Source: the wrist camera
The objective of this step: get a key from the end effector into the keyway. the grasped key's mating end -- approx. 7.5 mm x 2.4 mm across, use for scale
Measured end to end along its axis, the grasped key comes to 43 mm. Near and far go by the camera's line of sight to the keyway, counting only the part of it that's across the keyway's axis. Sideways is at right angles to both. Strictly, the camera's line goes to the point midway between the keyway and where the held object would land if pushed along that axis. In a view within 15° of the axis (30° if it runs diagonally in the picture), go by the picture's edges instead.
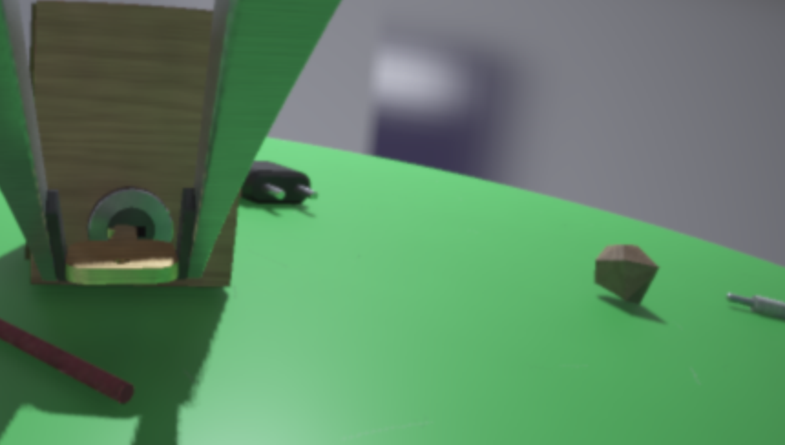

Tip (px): [121, 229]
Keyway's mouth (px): [131, 231]
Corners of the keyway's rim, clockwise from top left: [116, 225], [146, 226], [145, 237], [115, 236]
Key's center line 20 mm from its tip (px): [121, 248]
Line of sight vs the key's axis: 13°
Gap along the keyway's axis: 6 mm
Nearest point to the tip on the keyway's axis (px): [134, 237]
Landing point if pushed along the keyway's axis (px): [118, 223]
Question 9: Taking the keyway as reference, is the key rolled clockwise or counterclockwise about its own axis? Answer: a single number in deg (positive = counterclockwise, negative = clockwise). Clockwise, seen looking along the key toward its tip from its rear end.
4
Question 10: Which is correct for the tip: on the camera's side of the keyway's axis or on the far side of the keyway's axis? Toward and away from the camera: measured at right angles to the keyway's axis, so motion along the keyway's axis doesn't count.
Camera's side
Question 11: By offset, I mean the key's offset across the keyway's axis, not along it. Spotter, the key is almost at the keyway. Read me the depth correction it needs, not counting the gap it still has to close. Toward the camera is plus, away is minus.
-4 mm
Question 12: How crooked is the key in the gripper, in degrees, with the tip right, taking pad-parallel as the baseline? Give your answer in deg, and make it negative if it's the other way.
0
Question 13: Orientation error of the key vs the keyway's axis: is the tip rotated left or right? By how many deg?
5° right
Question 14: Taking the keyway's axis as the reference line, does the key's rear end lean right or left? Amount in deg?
5° left
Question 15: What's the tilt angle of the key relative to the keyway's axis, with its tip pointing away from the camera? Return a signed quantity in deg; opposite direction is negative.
4
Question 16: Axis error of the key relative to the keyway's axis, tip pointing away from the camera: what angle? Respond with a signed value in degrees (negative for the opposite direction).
4
